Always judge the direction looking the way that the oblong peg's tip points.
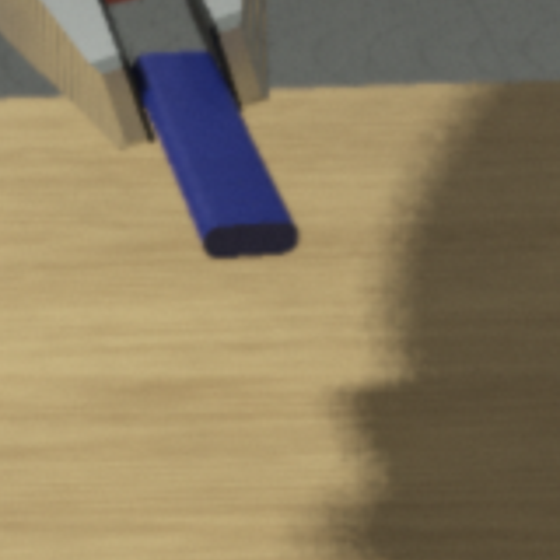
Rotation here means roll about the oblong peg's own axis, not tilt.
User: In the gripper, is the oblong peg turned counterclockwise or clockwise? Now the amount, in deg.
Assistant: Counterclockwise, 17°
